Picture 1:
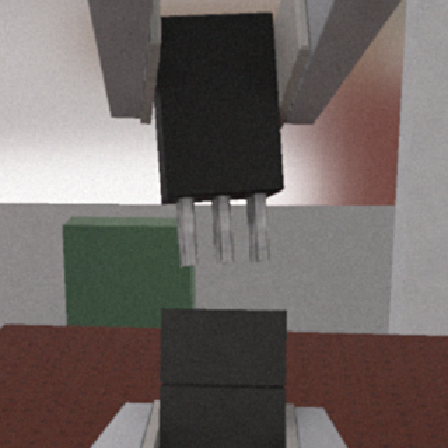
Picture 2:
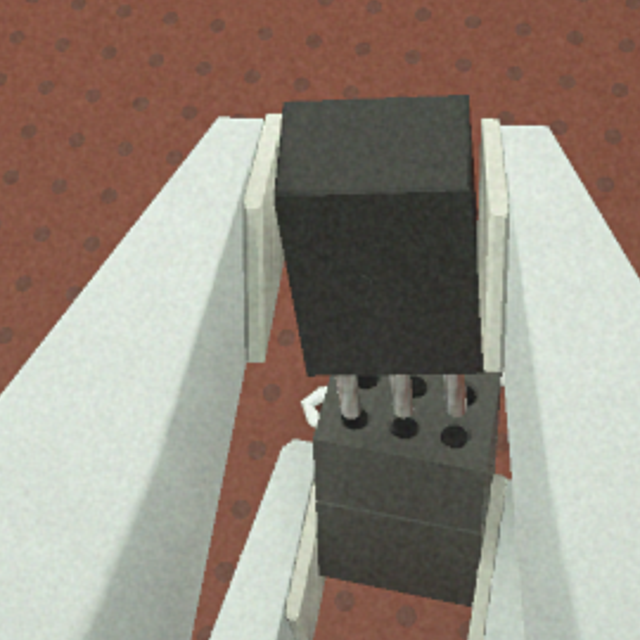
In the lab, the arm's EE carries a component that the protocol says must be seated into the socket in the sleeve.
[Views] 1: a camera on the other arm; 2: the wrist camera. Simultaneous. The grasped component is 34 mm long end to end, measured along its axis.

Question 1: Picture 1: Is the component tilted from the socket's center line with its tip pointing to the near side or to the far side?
far side
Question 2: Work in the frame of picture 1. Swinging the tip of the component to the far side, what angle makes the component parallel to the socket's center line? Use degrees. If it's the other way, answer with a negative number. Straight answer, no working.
-2
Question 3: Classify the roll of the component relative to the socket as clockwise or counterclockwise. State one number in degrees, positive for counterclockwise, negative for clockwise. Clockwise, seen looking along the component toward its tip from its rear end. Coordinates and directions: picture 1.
10
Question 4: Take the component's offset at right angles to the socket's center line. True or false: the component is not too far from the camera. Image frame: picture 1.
True
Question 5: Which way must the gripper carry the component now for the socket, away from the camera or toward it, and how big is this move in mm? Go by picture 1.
Away from the camera, 2.9 mm.
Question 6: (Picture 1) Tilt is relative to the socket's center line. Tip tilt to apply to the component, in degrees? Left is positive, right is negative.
+5°
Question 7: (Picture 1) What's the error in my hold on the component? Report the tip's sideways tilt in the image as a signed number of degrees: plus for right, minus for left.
5°
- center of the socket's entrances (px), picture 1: (224, 309)
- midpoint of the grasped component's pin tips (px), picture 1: (224, 263)
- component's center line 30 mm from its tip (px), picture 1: (210, 53)
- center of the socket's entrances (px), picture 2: (409, 404)
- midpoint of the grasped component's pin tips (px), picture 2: (404, 386)
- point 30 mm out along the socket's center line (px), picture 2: (412, 197)
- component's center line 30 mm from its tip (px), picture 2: (377, 174)
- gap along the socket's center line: 6.6 mm
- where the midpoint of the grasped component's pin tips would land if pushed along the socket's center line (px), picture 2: (403, 428)
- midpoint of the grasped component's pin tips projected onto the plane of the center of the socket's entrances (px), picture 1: (224, 309)
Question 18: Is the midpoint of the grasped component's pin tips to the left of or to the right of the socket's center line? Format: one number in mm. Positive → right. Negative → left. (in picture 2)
-0.5
